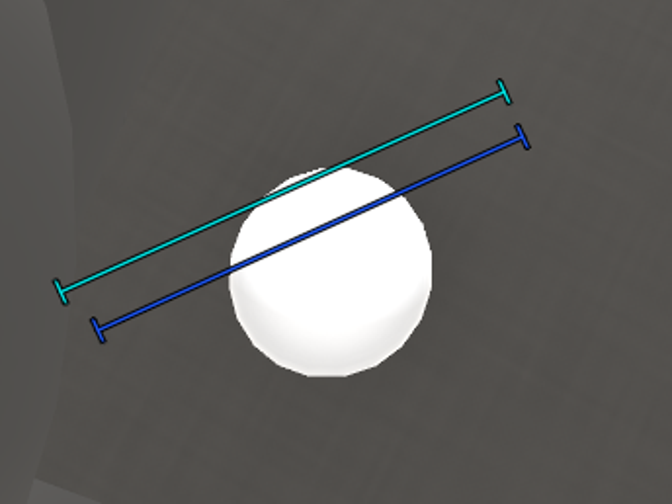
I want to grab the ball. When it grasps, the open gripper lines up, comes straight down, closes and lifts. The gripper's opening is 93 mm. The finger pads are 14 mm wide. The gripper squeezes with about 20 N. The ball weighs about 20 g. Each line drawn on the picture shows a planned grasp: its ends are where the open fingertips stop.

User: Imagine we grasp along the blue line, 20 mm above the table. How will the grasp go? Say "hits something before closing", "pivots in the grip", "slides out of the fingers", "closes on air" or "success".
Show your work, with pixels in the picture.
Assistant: Open fingertips: (98, 330) and (522, 136)
Way in: clear.
The fingers overlap it by 20 mm from their tips.
Width at the pads: 39 mm
Once gripped, the pads press on it about 10° from head-on.
Weight: about 20 g
Center of mass: (332, 269), 8 mm horizontally from the middle of where it's gripped
The pads can hold that.
Answer: success
